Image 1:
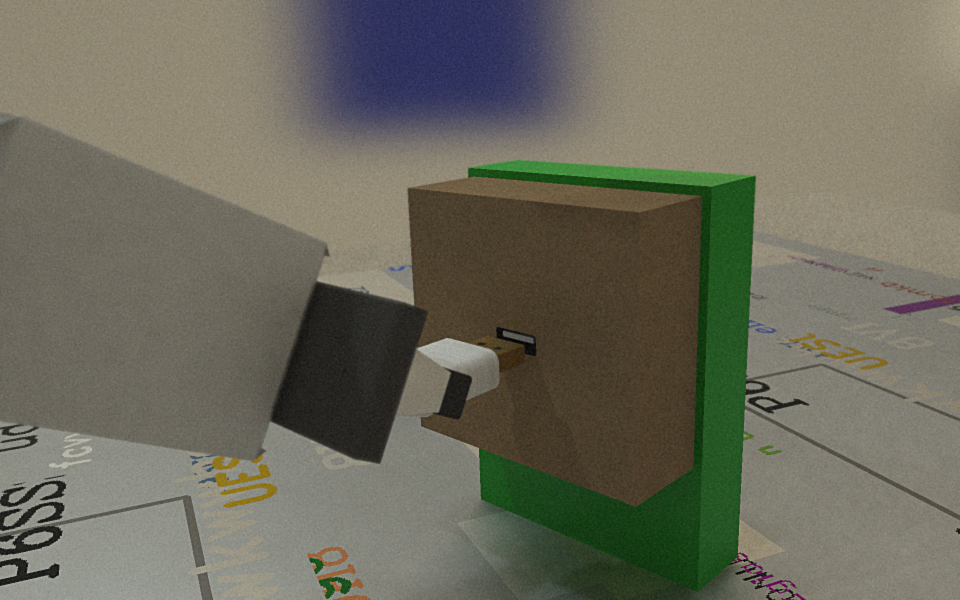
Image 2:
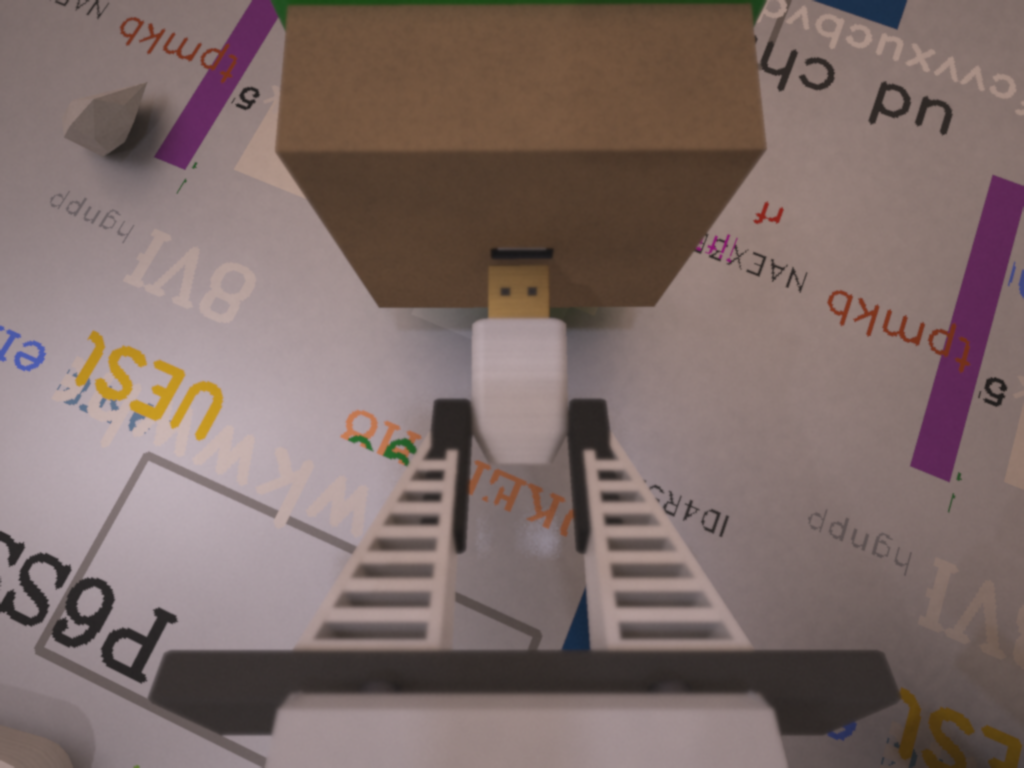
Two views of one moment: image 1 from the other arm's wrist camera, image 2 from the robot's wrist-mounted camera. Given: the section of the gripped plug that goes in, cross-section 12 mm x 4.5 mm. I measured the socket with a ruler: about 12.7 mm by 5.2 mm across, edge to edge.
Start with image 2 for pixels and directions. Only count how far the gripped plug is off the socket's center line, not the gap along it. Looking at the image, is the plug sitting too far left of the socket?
Yes

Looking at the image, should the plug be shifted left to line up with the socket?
No

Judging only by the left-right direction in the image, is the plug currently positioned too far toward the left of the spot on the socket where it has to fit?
Yes

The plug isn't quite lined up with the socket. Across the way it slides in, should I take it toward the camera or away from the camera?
toward

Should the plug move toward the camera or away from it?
toward

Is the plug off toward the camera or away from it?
away
